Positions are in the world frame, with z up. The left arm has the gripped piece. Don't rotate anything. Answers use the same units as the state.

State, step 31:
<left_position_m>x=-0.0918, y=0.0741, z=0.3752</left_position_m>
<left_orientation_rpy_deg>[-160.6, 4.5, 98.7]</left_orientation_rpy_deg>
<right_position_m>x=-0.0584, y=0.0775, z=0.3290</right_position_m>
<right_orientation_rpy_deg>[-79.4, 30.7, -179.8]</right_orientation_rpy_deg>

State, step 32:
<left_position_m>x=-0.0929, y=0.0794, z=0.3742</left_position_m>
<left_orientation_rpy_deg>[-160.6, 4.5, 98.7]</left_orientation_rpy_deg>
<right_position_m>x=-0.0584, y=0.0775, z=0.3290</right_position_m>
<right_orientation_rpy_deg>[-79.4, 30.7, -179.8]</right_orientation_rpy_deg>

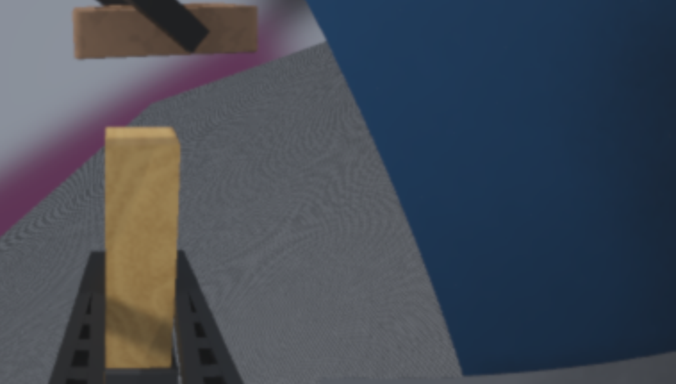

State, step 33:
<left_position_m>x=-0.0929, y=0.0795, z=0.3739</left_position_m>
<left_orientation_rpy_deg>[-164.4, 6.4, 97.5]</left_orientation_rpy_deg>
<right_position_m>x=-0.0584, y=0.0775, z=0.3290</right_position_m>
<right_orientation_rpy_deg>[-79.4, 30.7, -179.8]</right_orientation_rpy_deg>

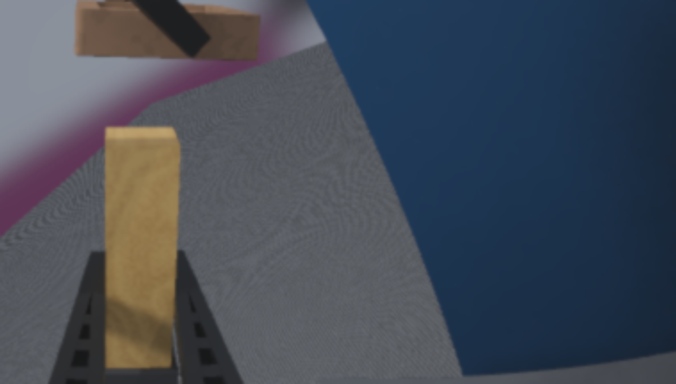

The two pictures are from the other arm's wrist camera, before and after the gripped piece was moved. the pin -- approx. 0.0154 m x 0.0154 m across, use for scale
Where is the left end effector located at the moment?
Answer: x=-0.0929, y=0.0795, z=0.3739

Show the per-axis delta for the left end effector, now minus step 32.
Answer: x=0.0000, y=0.0001, z=-0.0003

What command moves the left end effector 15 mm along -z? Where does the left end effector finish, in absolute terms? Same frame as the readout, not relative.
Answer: x=-0.0929, y=0.0795, z=0.3589

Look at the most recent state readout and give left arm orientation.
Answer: [-164.4, 6.4, 97.5]
